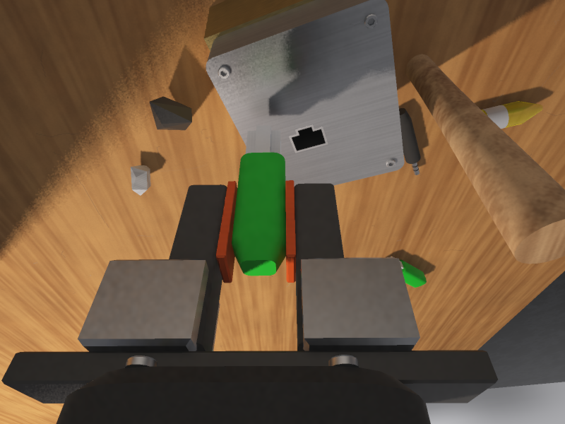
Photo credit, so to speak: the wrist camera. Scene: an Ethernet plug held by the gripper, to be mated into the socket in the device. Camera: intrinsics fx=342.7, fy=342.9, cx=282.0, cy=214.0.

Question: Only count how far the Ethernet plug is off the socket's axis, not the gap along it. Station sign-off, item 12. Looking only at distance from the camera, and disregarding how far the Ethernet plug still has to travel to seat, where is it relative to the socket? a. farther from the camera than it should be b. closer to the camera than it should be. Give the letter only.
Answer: b
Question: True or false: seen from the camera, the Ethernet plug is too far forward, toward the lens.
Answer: True
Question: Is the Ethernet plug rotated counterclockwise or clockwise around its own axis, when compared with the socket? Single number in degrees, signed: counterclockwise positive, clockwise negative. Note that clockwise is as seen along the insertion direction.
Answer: -17.9
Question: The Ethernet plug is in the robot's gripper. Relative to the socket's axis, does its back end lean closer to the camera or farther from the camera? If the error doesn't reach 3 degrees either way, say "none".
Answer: none
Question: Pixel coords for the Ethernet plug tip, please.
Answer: [264, 137]
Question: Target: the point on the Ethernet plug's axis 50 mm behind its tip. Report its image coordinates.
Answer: [259, 256]
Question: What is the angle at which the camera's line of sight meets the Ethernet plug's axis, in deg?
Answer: 38.7 degrees
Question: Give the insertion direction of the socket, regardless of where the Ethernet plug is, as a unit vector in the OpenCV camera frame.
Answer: [0.00, -0.76, 0.65]
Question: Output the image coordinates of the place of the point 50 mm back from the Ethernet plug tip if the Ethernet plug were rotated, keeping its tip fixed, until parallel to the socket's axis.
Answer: [258, 252]
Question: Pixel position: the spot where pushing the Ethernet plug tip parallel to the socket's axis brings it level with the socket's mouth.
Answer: [265, 122]
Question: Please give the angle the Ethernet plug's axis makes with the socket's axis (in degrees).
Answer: 2.1 degrees
